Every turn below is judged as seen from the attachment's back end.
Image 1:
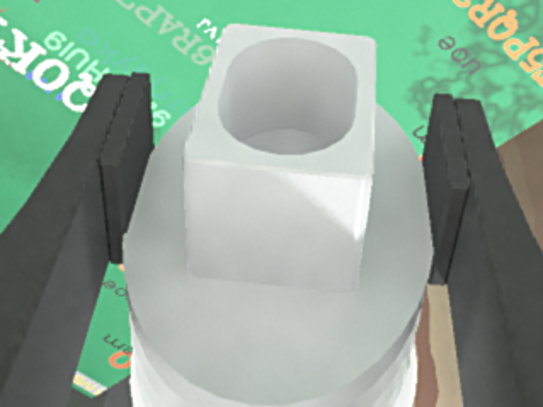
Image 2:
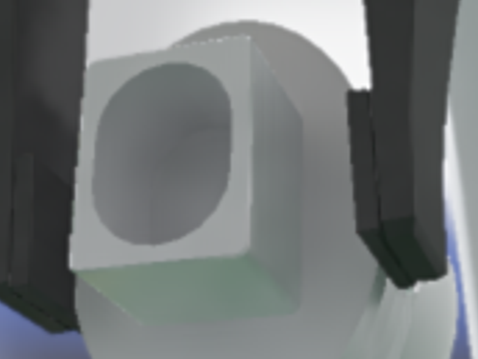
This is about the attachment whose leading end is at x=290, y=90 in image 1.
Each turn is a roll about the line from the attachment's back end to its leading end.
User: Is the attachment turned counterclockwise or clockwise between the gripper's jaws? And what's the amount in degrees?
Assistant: 3.2 degrees counterclockwise
